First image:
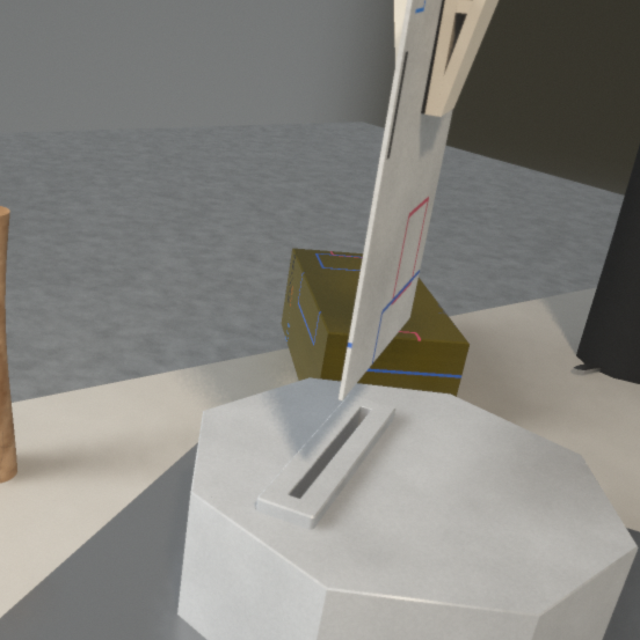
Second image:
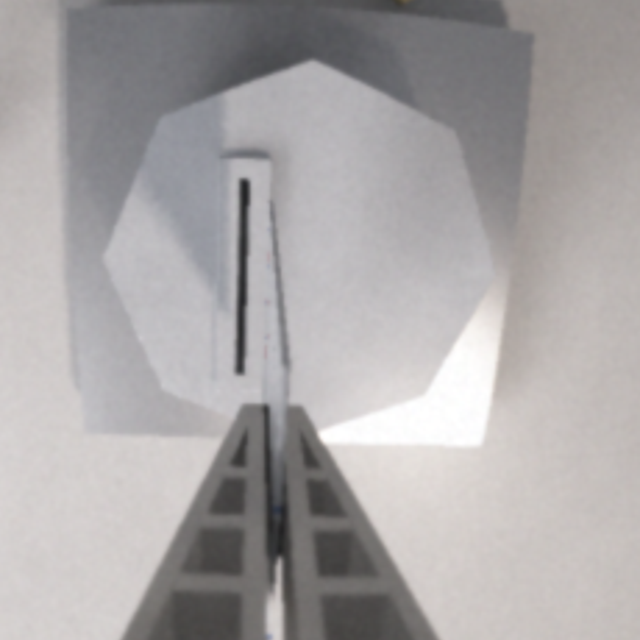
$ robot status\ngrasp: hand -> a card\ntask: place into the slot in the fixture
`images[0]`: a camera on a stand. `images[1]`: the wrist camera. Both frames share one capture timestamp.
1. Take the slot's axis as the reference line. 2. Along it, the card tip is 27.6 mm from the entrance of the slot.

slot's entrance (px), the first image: [333, 447]
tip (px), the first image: [377, 355]
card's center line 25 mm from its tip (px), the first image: [396, 255]
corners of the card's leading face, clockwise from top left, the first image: [404, 319], [408, 320], [344, 398], [340, 397]
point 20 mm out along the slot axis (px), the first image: [347, 377]
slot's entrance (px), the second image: [242, 280]
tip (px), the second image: [266, 312]
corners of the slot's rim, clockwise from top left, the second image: [239, 178], [250, 178], [245, 374], [235, 374]
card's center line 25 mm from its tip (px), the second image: [267, 357]
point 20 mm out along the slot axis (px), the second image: [240, 301]
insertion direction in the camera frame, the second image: [0.01, -0.42, 0.91]
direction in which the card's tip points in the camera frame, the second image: [0.01, -0.46, 0.89]
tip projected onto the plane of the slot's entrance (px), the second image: [265, 281]
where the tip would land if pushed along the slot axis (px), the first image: [357, 455]

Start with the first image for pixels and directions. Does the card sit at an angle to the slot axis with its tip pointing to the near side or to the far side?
far side

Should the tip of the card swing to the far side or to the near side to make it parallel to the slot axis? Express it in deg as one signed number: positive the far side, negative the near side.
-3

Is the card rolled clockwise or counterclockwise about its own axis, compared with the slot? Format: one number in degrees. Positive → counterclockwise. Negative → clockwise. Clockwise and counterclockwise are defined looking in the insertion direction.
0

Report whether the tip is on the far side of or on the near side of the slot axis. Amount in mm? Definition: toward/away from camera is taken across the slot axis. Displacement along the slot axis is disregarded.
near side, 1.6 mm

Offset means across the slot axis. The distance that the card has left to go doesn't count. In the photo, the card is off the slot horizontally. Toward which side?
The right side

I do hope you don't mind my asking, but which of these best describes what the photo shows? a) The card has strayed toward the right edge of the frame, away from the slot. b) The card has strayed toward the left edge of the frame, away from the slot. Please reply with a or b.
a

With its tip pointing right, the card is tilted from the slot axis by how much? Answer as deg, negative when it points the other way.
1

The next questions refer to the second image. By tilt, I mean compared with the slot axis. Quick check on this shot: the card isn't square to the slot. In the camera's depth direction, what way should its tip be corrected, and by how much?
Away from the camera, 3°

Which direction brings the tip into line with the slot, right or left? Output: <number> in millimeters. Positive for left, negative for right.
6.2
